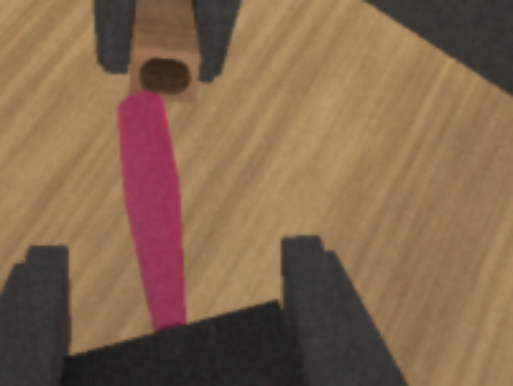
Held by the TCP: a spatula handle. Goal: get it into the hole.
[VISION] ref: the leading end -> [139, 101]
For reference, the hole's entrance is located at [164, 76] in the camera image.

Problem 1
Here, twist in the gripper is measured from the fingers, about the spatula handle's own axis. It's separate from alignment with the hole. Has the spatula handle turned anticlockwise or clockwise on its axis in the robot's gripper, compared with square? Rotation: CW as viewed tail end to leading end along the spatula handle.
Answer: Anticlockwise
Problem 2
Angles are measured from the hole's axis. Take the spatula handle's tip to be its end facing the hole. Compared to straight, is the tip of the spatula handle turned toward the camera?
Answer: Yes
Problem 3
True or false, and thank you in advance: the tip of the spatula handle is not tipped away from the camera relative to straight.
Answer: True
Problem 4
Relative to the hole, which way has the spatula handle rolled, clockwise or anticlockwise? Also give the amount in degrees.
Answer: Anticlockwise, 18 degrees
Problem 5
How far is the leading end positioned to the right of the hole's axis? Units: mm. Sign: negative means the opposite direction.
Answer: -5
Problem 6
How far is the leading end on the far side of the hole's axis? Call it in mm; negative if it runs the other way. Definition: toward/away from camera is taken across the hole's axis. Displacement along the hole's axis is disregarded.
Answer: 4
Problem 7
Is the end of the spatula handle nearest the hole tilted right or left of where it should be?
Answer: left
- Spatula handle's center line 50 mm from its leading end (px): [158, 245]
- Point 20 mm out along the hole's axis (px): [167, 118]
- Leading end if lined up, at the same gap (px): [165, 79]
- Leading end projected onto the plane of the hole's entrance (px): [139, 97]
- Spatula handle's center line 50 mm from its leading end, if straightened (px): [138, 237]
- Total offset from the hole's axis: 7 mm
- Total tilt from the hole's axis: 4 degrees
